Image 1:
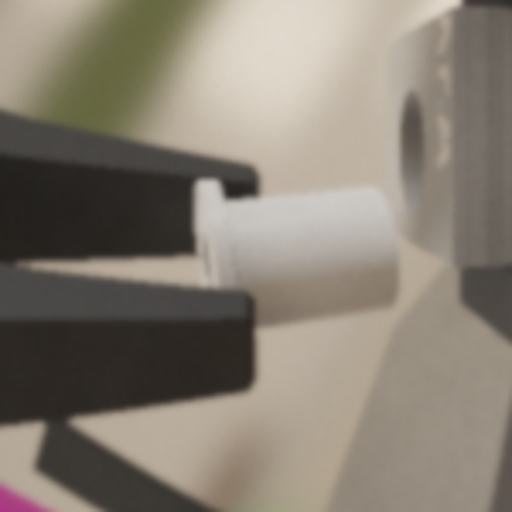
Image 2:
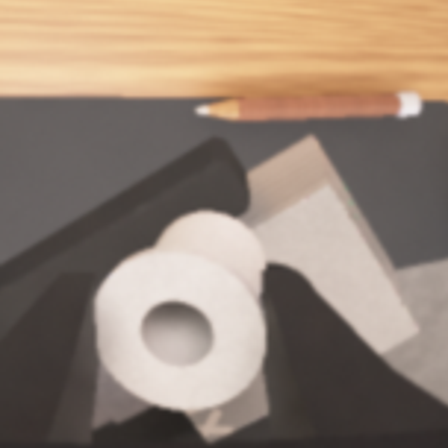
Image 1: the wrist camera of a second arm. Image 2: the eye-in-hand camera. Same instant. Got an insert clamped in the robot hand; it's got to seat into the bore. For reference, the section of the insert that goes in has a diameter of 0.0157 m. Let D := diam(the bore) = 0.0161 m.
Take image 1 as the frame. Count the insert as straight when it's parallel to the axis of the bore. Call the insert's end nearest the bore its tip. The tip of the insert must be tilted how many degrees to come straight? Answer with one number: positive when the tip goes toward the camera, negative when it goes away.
+8°
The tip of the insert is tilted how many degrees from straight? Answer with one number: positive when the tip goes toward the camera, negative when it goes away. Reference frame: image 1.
-8°
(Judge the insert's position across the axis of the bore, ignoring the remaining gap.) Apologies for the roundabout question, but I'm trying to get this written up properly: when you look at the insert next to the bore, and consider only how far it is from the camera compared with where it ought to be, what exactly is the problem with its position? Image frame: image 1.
It's too close to the camera
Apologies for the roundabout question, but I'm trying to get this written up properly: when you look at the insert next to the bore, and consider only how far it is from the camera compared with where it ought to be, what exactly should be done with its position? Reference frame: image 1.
Move it farther from the camera
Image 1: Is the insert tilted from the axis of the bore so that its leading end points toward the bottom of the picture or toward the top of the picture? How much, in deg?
Up, 5 degrees
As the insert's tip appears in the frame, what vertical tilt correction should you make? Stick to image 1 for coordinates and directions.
Tip tilted down
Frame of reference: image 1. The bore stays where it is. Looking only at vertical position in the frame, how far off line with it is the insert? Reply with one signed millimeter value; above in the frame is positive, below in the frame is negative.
-12.5 mm
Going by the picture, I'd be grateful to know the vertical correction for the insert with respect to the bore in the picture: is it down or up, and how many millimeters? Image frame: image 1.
Up, 12.5 mm
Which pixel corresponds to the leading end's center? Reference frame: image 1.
(378, 248)
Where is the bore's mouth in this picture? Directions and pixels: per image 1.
(410, 150)
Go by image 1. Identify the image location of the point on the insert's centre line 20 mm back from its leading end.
(221, 268)
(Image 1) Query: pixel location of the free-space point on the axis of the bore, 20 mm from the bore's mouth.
(255, 151)
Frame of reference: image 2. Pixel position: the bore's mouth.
(266, 311)
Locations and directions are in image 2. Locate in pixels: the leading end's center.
(210, 264)
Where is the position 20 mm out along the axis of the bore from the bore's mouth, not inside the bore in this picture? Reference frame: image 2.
(271, 377)
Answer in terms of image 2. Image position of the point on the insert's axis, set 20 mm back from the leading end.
(180, 327)
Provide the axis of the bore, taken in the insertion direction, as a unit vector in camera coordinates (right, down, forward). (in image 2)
[0.04, -0.23, 0.97]
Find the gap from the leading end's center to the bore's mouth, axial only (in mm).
4.6 mm
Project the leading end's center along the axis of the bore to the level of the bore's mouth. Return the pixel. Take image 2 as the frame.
(210, 252)
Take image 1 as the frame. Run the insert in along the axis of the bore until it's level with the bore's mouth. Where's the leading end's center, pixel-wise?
(414, 247)
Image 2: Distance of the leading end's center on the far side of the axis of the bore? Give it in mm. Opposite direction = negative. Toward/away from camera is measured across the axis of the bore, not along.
-9.7
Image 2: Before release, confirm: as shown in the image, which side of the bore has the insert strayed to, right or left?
Left
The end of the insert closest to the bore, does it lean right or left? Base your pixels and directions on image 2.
It leans right.
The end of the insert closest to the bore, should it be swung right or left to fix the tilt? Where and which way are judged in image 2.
It should be swung left.
